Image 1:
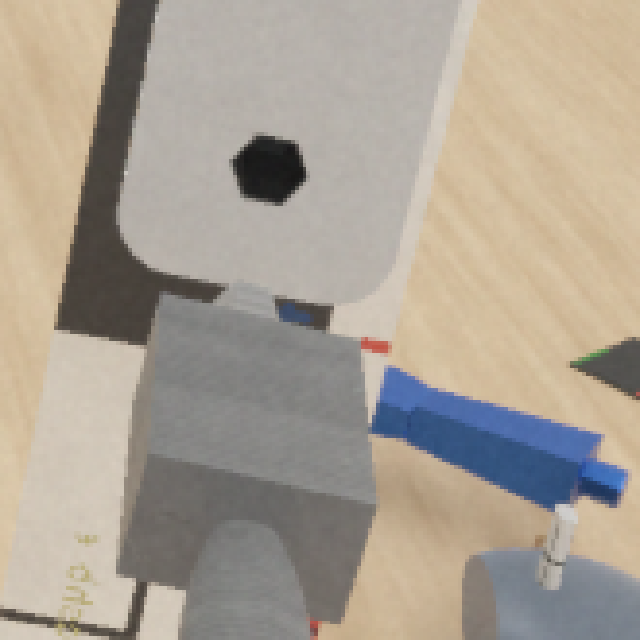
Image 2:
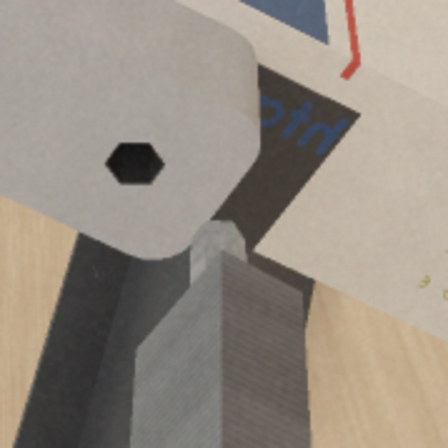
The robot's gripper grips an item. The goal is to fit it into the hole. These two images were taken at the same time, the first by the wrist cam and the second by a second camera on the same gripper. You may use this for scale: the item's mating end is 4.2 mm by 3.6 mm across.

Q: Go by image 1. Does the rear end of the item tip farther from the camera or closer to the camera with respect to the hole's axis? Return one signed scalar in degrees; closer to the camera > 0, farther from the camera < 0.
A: 0.7

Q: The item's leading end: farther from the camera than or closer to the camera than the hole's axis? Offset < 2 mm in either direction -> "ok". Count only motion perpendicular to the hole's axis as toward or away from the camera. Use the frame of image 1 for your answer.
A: farther

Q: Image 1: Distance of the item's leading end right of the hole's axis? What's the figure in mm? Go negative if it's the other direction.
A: -1.2

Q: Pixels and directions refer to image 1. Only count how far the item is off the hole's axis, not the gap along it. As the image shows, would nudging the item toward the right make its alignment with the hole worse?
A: No
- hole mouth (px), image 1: x=269, y=169
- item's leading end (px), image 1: x=245, y=310
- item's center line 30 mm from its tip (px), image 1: x=246, y=543
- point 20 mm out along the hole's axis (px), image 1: x=266, y=298
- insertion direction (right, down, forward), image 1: [0.00, -0.40, 0.92]
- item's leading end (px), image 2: x=218, y=238
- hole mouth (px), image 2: x=134, y=164
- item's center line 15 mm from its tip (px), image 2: x=217, y=384
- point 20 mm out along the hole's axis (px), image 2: x=122, y=355
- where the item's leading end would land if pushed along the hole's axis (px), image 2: x=218, y=201
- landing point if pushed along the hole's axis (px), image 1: x=246, y=283
